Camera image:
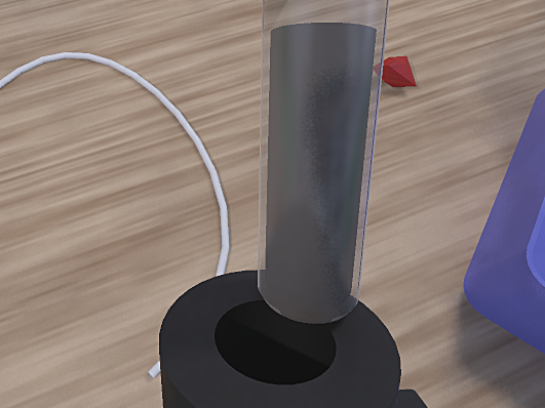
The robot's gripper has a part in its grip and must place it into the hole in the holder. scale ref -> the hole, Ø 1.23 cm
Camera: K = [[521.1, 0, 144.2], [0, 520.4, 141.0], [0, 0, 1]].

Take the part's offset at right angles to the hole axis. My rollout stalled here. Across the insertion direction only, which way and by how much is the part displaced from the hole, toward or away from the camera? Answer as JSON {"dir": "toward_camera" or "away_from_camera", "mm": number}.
{"dir": "away_from_camera", "mm": 6.6}

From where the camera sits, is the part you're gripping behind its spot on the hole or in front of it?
Behind
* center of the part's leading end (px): (306, 293)
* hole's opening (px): (273, 338)
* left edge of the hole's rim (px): (215, 329)
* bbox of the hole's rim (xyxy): [214, 300, 336, 385]
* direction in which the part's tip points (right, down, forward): [0.06, 0.93, 0.36]
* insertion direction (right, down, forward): [0.06, 0.93, 0.36]
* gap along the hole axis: 1.1 mm
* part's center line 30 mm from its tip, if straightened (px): (322, 27)
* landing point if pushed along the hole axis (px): (306, 301)
